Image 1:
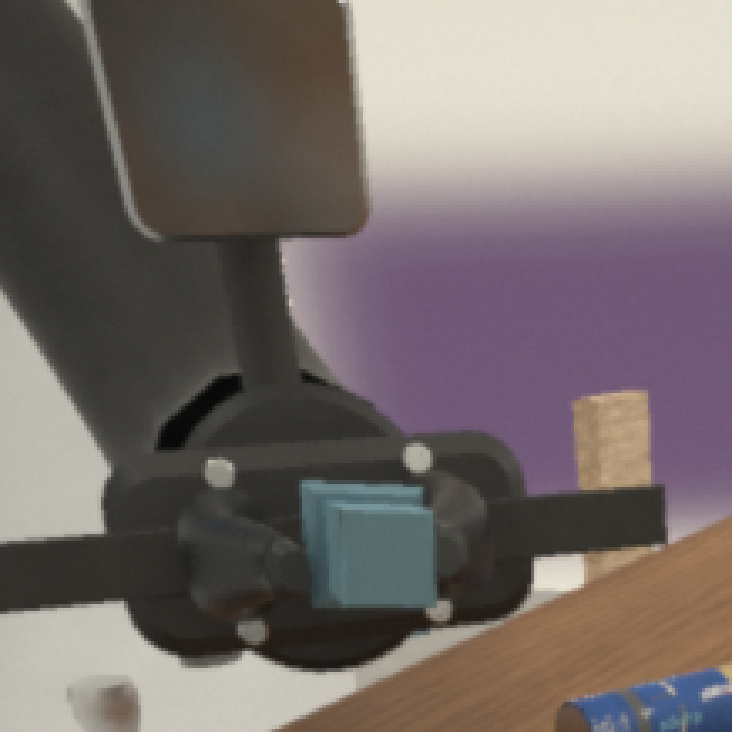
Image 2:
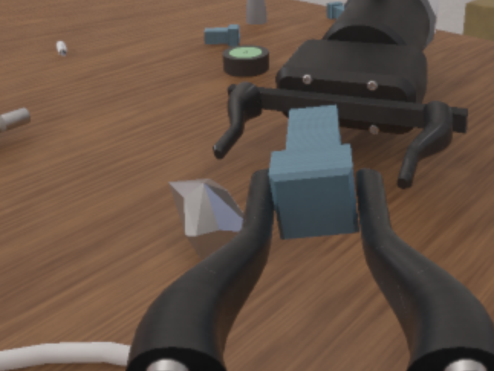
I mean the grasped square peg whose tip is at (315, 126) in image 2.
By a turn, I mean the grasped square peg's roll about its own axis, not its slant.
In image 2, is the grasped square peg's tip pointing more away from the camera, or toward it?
Away
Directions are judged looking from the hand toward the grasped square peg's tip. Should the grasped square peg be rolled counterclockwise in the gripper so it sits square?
No
